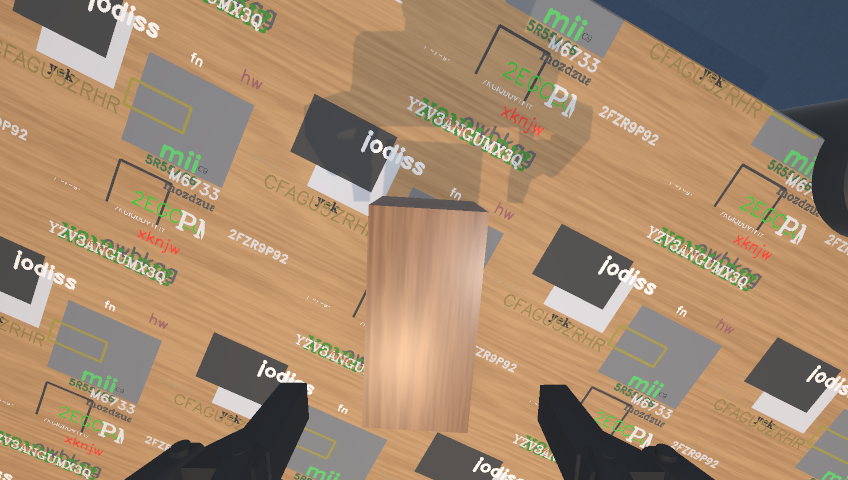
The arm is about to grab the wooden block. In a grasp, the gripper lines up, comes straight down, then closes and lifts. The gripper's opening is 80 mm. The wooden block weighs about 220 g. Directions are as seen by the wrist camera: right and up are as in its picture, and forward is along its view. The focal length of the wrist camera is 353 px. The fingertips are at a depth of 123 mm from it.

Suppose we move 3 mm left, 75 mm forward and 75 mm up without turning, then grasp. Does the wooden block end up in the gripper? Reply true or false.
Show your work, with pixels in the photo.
Open fingertips: (347, 205) and (490, 206)
Their height above the table: 23 mm
Way in: clear.
The fingers overlap it by 33 mm from their tips.
Width at the pads: 56 mm
Once gripped, the pads press on it head-on.
Weight: about 220 g
Center of mass: (421, 305), 57 mm horizontally from the middle of where it's gripped
The pads can hold that.
Answer: true

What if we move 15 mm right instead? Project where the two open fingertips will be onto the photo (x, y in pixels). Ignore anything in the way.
(352, 400) and (582, 402)

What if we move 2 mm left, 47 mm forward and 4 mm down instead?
(337, 363) and (503, 365)

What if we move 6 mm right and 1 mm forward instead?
(325, 399) and (554, 401)

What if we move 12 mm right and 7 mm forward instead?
(348, 391) and (566, 393)
